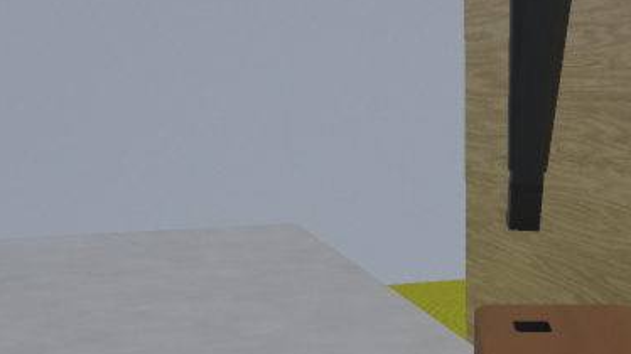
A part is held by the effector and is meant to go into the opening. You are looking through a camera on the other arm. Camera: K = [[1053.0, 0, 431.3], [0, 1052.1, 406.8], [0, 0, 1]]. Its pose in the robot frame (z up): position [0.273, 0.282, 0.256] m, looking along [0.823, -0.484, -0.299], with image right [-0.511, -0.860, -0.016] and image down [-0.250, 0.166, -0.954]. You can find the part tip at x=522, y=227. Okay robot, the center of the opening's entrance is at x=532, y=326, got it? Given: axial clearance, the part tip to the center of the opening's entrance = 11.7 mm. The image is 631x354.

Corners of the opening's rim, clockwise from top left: x=512, y=320, x=548, y=320, x=552, y=332, x=515, y=331
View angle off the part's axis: 82°
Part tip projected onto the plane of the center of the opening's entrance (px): x=519, y=324
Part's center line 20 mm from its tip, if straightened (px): x=527, y=50
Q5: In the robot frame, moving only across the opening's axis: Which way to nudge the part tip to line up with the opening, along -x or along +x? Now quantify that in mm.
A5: -x, 1.7 mm
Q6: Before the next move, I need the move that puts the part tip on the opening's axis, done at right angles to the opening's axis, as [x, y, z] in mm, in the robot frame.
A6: [-1.7, -0.7, 0.0]
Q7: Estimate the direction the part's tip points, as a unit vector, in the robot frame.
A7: [0.04, 0.06, -1.00]
